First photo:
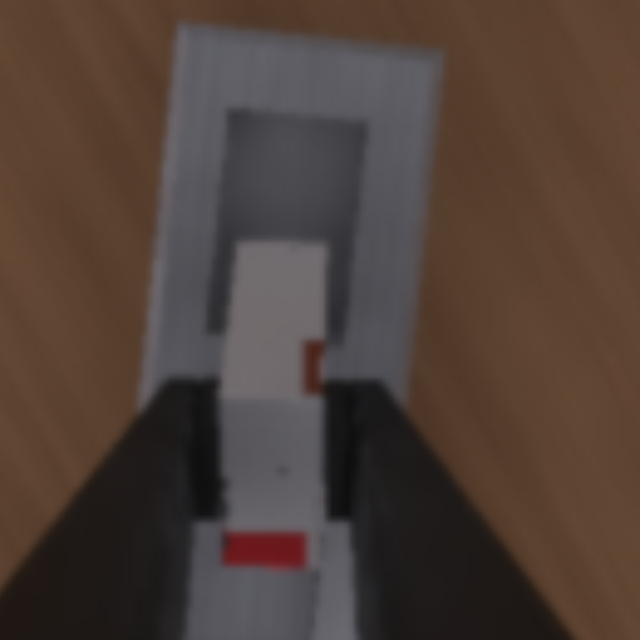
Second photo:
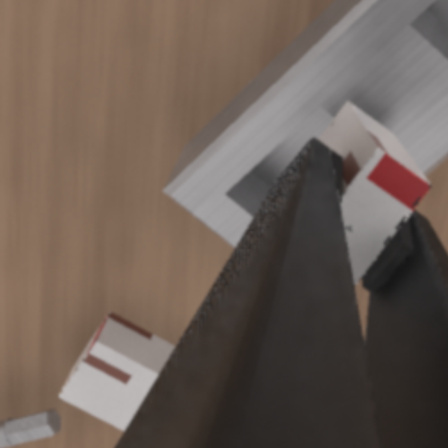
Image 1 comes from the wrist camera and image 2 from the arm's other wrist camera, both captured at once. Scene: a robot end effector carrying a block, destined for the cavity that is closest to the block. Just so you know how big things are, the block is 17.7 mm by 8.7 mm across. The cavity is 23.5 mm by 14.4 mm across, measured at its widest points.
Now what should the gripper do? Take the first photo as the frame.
Swing the block's rear end 22 deg up in the image, pivoting on its tip. Turn it 5 deg clockwise, as seen from its rear end. Shift the block 9 mm up in the image. Then slide it straight in.

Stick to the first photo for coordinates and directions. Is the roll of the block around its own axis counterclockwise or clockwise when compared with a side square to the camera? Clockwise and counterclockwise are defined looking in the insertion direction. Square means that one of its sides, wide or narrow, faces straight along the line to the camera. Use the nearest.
Counterclockwise
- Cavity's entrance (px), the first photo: [286, 227]
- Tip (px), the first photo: [281, 319]
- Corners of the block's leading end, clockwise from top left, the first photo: [237, 240], [326, 242], [324, 396], [238, 394]
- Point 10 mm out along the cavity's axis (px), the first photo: [285, 237]
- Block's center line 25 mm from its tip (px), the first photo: [272, 461]
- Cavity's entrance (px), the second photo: [304, 179]
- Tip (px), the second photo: [334, 163]
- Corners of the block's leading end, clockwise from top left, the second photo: [347, 100], [392, 132], [322, 224], [277, 193]
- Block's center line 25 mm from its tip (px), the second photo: [358, 214]
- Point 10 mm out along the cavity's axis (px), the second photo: [294, 215]
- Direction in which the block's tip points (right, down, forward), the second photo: [-0.14, -0.20, 0.97]
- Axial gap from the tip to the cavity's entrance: 5 mm
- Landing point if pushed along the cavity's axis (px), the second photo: [339, 145]
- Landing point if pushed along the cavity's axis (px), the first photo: [282, 312]

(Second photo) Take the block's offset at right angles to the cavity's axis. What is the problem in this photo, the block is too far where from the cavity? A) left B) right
B

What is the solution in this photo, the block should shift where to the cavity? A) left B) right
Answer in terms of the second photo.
A

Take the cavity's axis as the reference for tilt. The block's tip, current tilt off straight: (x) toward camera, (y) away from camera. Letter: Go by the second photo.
y

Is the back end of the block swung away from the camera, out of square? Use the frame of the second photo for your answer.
No
